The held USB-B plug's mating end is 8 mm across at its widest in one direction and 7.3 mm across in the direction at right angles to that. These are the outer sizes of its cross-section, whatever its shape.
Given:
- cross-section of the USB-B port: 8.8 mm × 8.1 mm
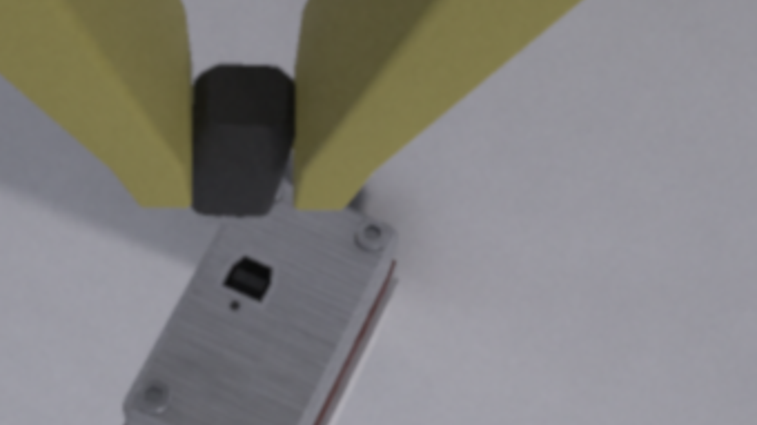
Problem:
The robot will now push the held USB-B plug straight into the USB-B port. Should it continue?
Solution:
No. Tilt the held USB-B plug's rear end 2° to the left and 16° further from the camera, pivoting on its tip. Twist it 25° clockwise, as seen from its rear end. Move the held USB-B plug 5.1 mm to the right and 1.3 mm nearer to the camera. Then guide it straight in.

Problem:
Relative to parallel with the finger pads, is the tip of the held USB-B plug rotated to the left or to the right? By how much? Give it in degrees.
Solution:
3° left

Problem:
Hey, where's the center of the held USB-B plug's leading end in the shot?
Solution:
(228, 203)

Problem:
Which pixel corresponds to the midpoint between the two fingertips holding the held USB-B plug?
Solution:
(242, 134)

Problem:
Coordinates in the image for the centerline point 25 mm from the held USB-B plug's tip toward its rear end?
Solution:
(235, 161)

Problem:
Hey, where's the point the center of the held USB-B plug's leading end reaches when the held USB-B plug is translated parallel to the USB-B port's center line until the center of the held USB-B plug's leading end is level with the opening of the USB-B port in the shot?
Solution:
(224, 269)

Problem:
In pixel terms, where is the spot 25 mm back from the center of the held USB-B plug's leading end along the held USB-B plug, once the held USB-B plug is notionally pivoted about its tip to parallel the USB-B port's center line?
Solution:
(233, 118)
